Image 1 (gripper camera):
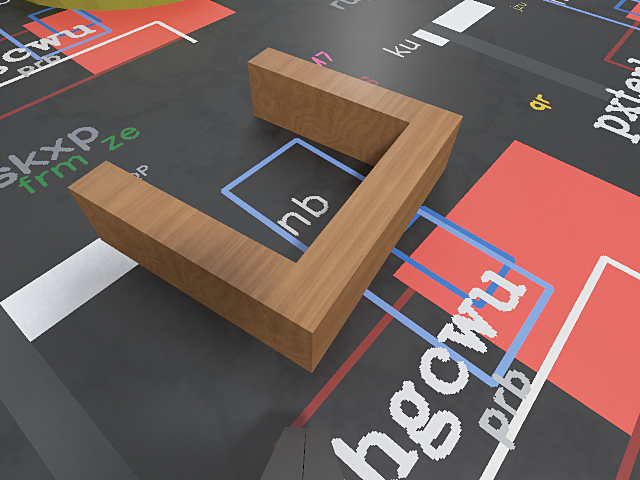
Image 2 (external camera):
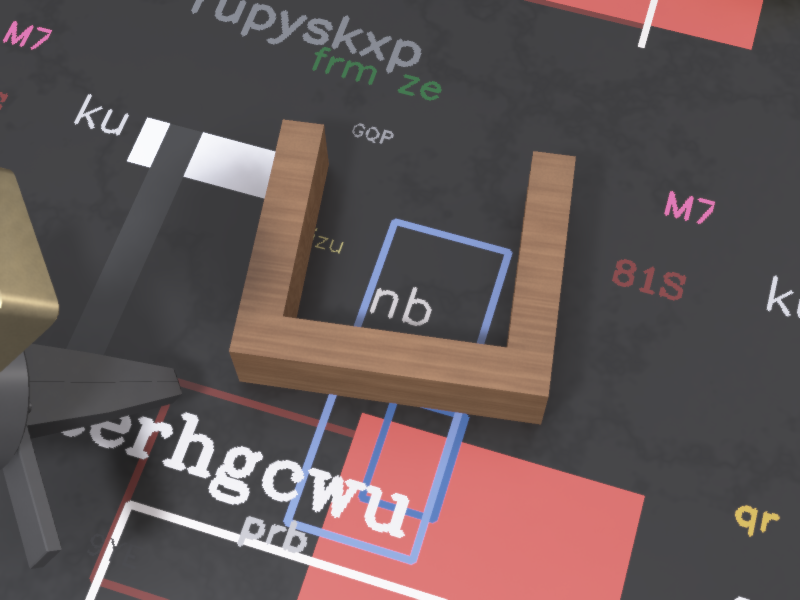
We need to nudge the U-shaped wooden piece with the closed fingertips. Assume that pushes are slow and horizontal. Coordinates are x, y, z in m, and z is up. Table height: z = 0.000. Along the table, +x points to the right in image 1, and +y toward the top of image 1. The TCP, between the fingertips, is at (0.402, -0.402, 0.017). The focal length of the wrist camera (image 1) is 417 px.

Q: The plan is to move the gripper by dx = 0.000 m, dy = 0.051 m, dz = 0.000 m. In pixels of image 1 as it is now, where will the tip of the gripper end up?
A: (309, 286)

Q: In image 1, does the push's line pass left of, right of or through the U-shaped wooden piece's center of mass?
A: Through it

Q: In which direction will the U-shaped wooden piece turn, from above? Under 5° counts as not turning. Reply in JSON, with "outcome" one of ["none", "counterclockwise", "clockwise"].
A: {"outcome": "none"}

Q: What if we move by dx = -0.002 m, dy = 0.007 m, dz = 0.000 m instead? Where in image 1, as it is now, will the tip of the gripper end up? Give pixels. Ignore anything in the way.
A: (300, 411)

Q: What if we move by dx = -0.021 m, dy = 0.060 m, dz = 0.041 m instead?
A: (240, 191)

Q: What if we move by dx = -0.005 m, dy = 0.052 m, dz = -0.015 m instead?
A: (295, 305)
